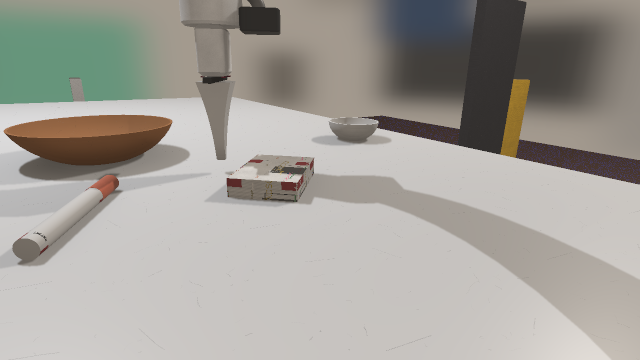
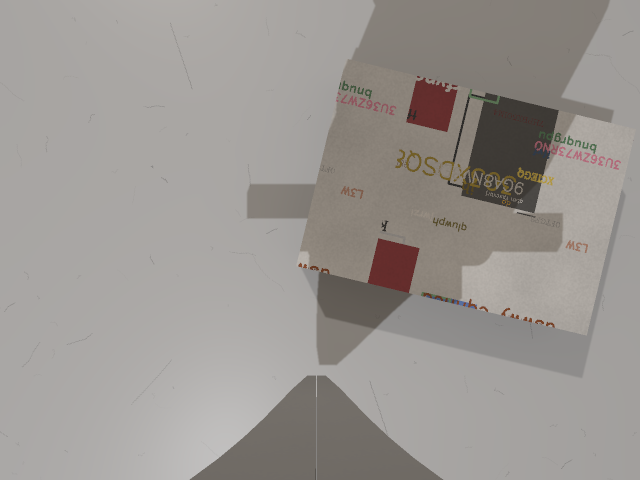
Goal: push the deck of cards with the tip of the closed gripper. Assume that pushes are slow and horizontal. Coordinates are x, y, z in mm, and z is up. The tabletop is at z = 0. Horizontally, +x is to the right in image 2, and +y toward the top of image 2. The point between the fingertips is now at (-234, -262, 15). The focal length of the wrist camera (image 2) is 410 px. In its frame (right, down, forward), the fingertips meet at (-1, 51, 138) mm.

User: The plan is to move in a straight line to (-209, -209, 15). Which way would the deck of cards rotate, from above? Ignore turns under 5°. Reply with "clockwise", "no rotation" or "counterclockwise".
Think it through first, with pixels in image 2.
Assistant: The push goes from (316, 389) to (388, 232).
In image 2, it goes mostly up.
The center of mass is at (456, 200). Projected to the push's height, it's at (461, 198).
The push's line passes left of the center of mass.
Pushing up, left of the center of mass, turns it clockwise.
Answer: clockwise

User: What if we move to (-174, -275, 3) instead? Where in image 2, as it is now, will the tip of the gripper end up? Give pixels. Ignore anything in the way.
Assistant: (476, 411)

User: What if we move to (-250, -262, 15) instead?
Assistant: (267, 390)

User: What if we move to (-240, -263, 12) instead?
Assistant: (298, 389)
